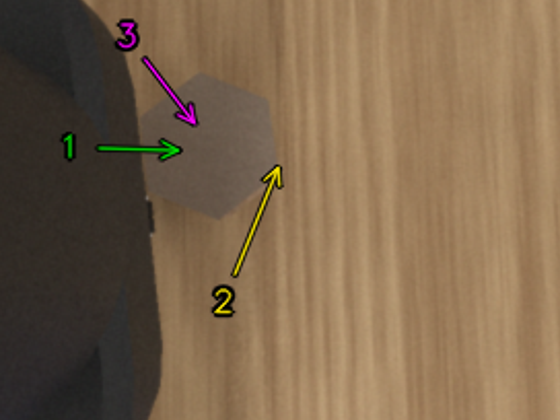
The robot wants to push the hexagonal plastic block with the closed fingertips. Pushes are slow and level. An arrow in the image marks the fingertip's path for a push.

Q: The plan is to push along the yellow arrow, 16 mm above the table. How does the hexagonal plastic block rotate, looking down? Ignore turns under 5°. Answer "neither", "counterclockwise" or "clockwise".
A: counterclockwise
